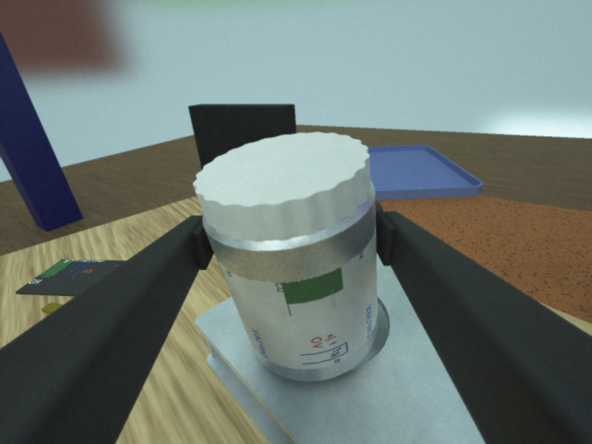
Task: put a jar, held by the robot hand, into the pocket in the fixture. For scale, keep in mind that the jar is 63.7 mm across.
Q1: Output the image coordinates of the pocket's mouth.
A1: (321, 314)
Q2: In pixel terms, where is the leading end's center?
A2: (312, 320)
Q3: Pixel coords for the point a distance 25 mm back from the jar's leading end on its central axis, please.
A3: (305, 285)
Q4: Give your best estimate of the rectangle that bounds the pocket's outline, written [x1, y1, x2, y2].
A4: [256, 274, 389, 374]
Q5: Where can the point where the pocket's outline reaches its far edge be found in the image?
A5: (318, 274)
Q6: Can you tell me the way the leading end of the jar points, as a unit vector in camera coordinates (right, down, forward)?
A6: [0.16, 0.83, 0.54]
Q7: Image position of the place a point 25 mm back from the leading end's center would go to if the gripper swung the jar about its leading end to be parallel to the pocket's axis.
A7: (310, 281)
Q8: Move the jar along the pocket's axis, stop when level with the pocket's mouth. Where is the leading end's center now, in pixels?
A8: (312, 326)
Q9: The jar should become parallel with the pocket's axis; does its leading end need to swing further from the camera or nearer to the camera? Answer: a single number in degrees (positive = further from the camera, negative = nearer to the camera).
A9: -6
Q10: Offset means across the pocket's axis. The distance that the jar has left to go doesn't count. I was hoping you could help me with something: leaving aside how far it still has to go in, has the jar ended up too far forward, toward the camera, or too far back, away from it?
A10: forward
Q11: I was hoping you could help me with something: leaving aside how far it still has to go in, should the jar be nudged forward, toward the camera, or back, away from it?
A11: back
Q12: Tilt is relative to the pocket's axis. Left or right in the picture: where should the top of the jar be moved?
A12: Right
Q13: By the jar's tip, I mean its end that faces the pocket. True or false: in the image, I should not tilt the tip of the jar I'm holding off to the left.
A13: False
